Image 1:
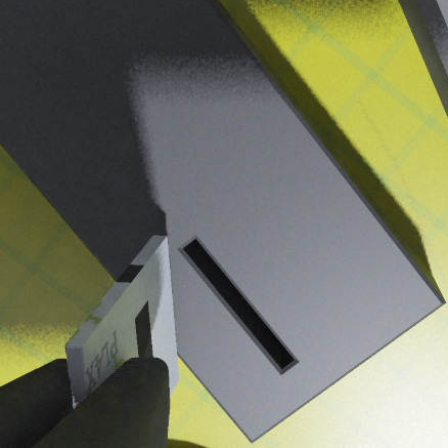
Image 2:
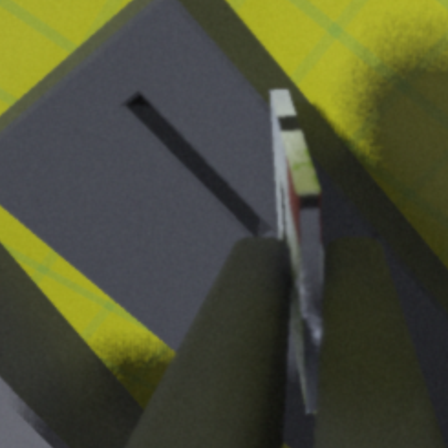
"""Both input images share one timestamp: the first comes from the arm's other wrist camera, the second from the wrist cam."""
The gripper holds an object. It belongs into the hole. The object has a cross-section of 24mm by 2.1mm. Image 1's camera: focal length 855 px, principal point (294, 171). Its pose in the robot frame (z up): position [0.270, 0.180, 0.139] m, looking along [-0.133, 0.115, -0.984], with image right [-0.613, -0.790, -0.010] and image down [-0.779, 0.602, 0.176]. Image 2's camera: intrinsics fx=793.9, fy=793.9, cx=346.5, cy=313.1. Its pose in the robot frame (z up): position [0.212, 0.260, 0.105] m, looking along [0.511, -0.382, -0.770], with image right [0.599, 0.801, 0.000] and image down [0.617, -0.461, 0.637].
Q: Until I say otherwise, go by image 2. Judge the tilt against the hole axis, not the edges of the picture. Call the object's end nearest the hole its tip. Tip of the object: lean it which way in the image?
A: Right

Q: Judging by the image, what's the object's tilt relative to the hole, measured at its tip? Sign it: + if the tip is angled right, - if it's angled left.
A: -6.4°

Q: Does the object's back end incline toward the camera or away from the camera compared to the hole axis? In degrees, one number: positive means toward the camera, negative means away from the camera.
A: 10.3

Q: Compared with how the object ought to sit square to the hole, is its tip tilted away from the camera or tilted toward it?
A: Away from the camera

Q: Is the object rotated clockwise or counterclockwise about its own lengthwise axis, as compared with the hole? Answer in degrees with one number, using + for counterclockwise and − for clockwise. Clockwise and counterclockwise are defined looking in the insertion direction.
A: -36.8

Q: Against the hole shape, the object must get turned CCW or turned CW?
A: CCW
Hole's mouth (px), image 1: (239, 305)
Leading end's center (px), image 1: (167, 308)
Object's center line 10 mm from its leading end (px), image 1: (145, 342)
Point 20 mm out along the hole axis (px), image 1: (227, 357)
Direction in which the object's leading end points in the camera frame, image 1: [0.16, -0.32, 0.94]
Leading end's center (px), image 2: (284, 183)
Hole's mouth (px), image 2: (201, 173)
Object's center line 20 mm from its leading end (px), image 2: (300, 254)
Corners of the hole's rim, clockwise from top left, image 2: (124, 107), (139, 95), (270, 231), (256, 241)
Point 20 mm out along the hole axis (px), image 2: (176, 265)
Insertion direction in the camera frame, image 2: [0.00, -0.64, 0.77]
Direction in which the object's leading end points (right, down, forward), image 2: [-0.15, -0.51, 0.85]
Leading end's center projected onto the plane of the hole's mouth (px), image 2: (284, 175)
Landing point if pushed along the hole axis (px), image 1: (169, 304)

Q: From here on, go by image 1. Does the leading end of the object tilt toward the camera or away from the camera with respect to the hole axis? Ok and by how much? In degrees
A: Toward, 10.9°

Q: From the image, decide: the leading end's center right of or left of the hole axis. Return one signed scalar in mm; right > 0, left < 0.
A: -10.2
